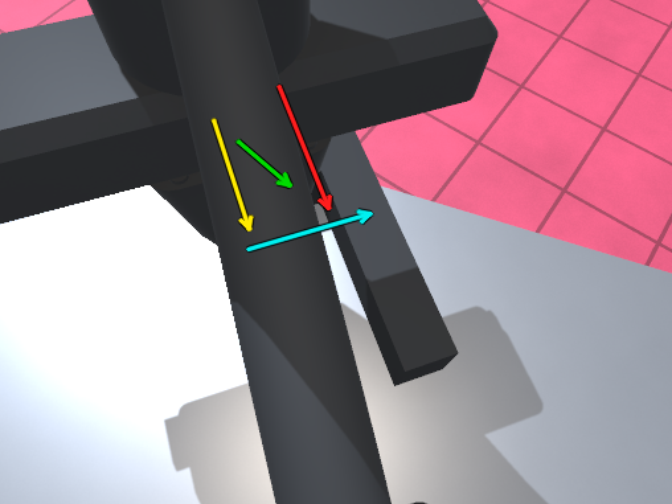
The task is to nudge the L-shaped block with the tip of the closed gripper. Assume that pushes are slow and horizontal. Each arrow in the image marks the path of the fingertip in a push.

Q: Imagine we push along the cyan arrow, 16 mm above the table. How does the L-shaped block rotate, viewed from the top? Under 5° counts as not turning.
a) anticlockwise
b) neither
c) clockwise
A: b
